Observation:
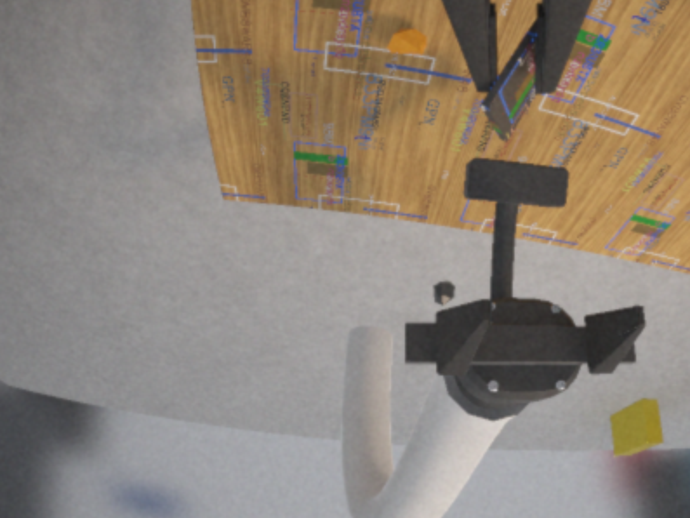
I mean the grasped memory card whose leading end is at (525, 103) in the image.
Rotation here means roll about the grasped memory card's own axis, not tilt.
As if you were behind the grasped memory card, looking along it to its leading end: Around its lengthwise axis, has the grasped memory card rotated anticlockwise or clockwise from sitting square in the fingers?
clockwise
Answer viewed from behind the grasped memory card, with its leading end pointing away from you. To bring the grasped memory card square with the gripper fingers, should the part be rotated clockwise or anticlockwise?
anticlockwise
